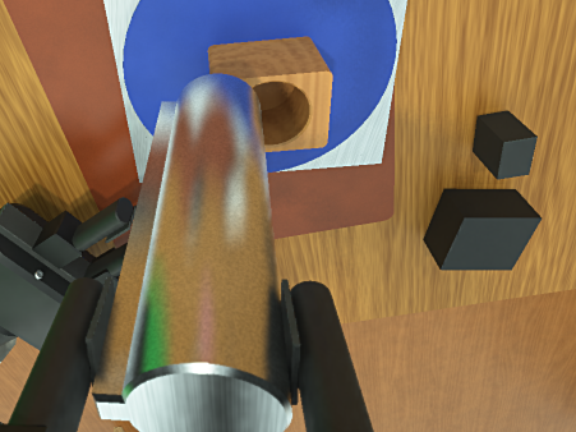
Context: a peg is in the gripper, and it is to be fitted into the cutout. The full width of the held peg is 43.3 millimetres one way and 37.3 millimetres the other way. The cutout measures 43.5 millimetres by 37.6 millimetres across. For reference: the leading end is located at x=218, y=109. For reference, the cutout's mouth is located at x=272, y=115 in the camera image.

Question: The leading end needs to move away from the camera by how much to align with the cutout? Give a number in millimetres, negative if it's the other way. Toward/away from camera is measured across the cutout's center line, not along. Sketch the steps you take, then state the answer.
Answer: Leading end at x=218, y=109, cutout at x=272, y=115
Gap along the axis ≈ 16.6 mm
Pushed straight in, it lands at x=215, y=90
Its miss has a component of 36.7 px nearer to the camera
Scale that way ≈ 1.74 px/mm
Offset = 36.7 / 1.74 = 21.1 mm
Final answer: 21.1
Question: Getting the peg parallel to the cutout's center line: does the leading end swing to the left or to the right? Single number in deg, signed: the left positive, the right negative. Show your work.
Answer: Leading end at x=218, y=109
50 mm back along its center line: x=214, y=185
If it were straight, that would be at x=227, y=186
The difference has a component of 12.6 px to the left
At about 2.84 px/mm, that's 12.6 / 2.84 = 4.4 mm
Its back end leans asin(4.4 / 50) = 5° that way, so its leading end points to the right
Final answer: 5
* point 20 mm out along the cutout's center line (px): x=279, y=140
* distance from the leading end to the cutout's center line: 31.7 mm
